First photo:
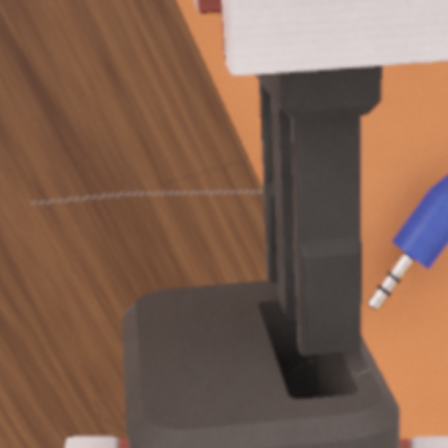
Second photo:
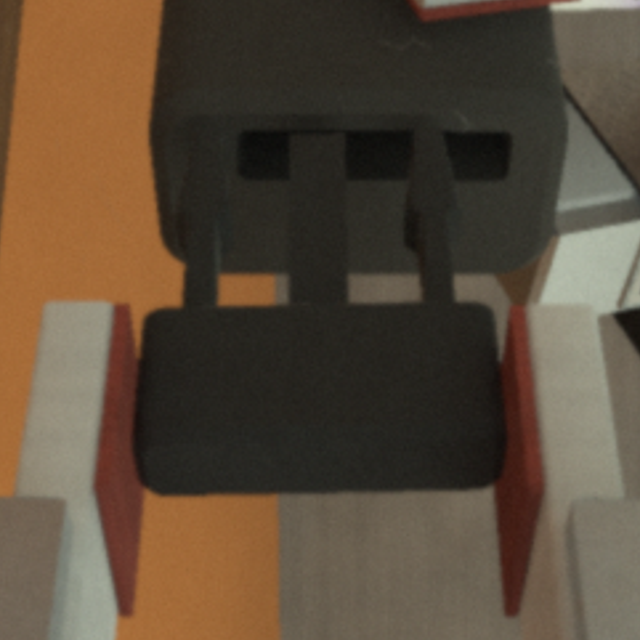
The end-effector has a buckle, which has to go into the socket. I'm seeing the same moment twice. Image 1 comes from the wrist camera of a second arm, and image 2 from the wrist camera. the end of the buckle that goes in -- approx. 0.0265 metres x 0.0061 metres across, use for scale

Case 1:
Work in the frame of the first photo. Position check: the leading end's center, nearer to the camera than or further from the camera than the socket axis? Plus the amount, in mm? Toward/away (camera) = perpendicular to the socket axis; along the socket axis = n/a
Further, 5.7 mm
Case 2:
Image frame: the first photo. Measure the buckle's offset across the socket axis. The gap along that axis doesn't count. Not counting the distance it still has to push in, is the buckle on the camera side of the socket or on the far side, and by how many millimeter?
On the far side, 5.7 mm.
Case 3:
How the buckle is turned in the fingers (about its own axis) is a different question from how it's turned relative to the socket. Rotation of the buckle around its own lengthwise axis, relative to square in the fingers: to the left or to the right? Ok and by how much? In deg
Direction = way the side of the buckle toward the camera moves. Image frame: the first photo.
Right, 2°
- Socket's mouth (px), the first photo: [303, 343]
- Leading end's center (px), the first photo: [310, 310]
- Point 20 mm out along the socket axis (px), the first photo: [297, 146]
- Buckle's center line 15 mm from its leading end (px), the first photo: [307, 168]
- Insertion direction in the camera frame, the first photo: [0.05, 0.86, 0.50]
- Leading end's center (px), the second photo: [318, 153]
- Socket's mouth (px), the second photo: [374, 156]
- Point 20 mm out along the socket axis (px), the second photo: [378, 307]
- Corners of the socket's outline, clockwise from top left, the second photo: [235, 129], [514, 131], [507, 181], [238, 180]
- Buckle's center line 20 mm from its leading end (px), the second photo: [319, 306]
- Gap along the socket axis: 1.5 mm
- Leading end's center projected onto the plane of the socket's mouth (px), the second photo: [318, 143]
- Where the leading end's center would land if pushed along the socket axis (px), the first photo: [310, 323]
